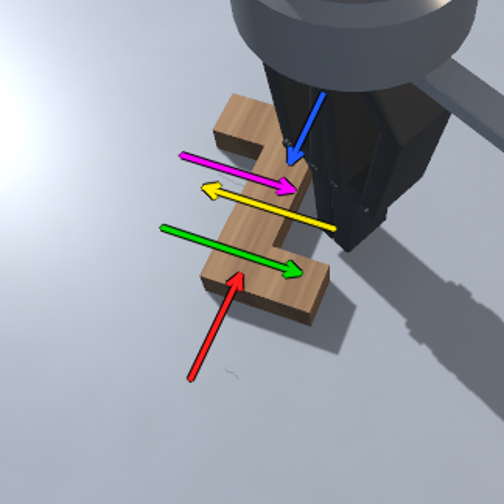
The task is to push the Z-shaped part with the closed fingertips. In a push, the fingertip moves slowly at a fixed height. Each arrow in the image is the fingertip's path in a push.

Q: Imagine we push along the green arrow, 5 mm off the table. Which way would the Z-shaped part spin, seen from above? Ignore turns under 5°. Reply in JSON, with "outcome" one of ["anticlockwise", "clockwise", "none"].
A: {"outcome": "anticlockwise"}
